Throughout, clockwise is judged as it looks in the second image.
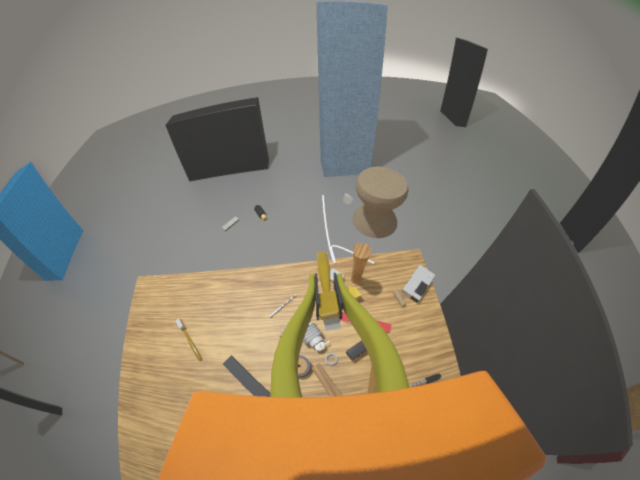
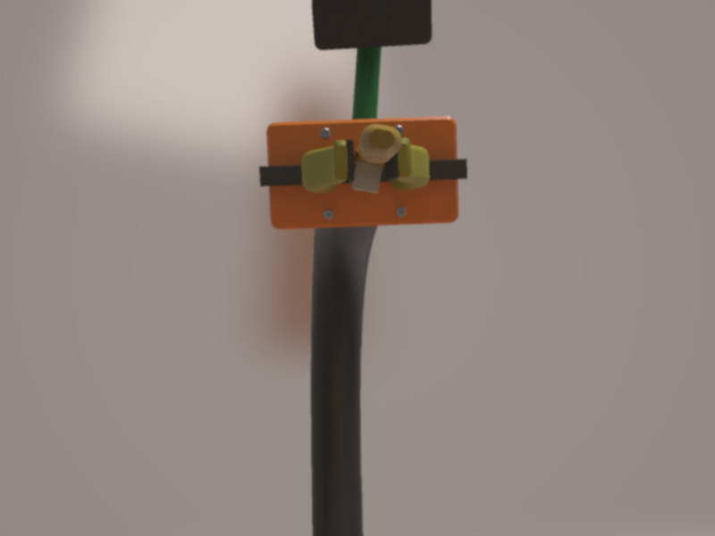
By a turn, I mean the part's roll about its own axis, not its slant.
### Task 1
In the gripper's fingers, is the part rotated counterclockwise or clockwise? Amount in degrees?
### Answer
Clockwise, 12°

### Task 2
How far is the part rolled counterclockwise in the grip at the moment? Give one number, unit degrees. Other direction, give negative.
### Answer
-12
